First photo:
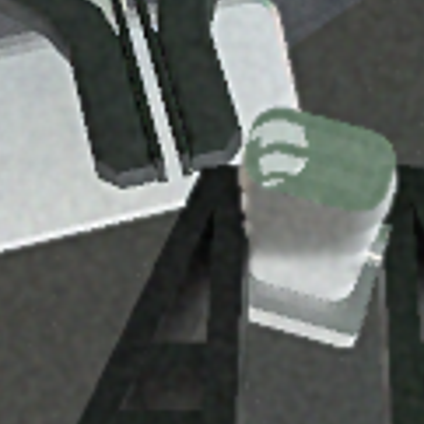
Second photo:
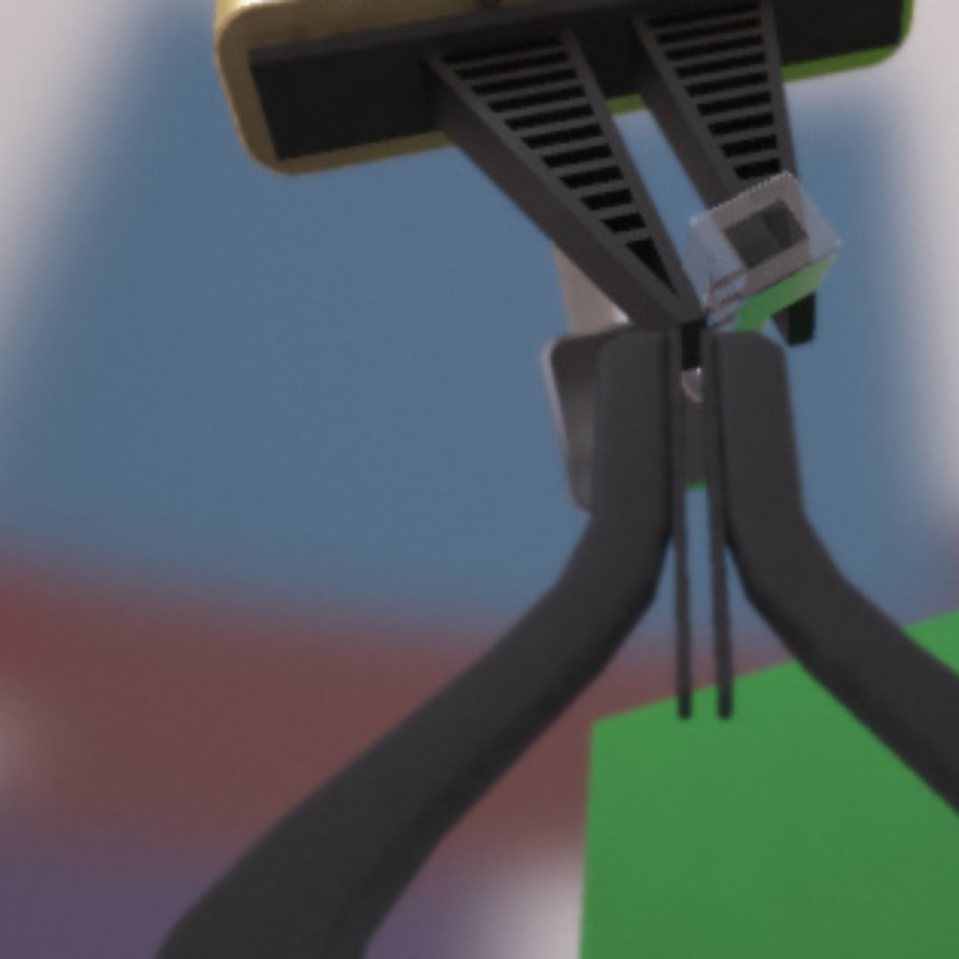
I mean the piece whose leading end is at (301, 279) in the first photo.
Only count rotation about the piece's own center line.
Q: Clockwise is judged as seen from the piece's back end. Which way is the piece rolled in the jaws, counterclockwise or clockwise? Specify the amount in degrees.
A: clockwise, 16°
